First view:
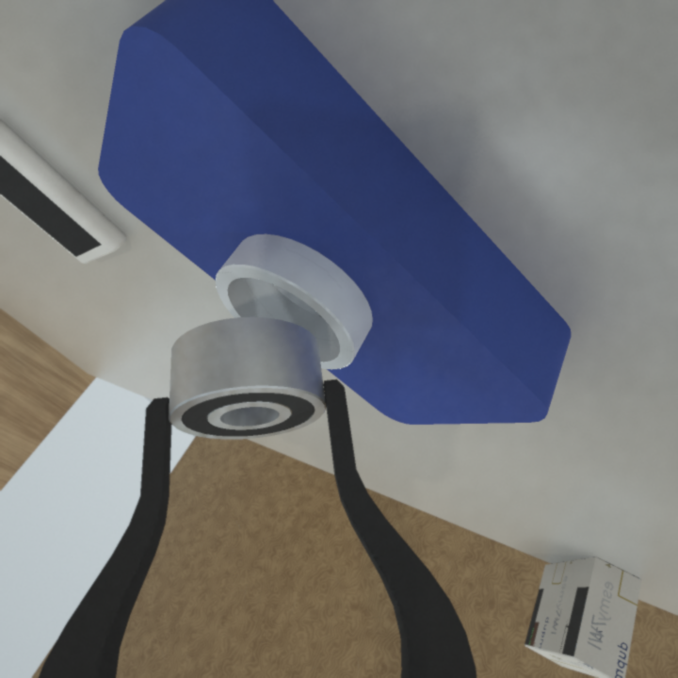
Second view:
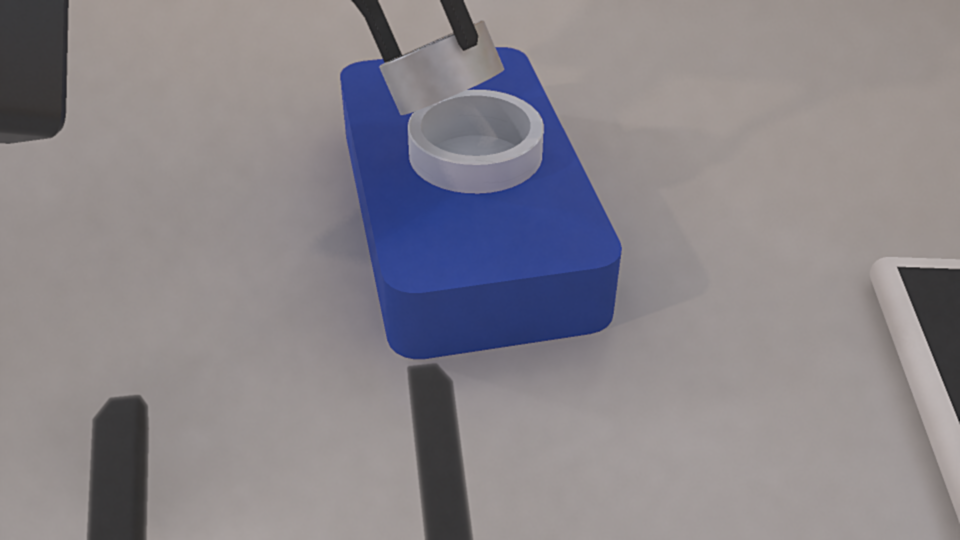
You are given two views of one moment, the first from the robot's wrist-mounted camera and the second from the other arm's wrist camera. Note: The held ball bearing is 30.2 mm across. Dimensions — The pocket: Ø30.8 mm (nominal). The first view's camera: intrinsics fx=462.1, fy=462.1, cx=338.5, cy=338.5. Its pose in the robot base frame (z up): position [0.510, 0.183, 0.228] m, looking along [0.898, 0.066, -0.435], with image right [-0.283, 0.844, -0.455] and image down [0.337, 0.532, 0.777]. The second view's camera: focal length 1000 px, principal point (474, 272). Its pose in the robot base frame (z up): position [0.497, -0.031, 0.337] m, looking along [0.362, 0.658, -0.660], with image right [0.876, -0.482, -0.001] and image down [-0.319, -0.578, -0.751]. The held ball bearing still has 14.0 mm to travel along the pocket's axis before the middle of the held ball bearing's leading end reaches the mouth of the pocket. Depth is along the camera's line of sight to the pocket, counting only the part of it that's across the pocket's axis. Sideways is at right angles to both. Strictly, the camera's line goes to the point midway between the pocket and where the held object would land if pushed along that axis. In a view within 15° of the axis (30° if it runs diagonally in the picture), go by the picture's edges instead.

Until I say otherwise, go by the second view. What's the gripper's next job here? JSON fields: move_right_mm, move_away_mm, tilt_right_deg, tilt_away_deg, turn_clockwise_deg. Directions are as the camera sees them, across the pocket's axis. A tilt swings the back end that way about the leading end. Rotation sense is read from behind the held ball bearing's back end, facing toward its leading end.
{"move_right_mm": 6.4, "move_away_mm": 5.8, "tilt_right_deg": 23, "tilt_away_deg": -27, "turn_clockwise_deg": 0}
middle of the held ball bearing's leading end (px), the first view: (247, 353)
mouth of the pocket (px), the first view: (282, 323)
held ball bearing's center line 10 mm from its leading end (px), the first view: (249, 398)
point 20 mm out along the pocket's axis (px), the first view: (236, 392)
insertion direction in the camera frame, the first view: [0.46, -0.78, 0.44]
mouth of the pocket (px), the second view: (475, 124)
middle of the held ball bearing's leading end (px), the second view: (452, 91)
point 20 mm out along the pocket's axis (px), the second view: (475, 60)
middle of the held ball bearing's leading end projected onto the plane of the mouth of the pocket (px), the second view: (452, 136)
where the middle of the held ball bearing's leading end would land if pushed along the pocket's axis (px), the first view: (281, 304)
